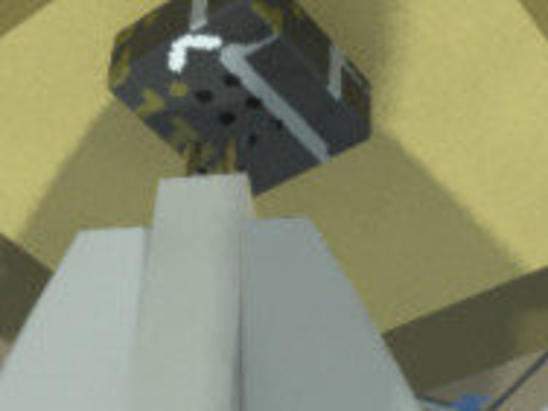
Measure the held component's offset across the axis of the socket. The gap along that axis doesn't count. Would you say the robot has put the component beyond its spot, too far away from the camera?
Yes
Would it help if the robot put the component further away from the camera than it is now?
No
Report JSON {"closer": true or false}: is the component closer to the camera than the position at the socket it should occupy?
{"closer": false}
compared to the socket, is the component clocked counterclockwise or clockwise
clockwise
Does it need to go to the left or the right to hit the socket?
right
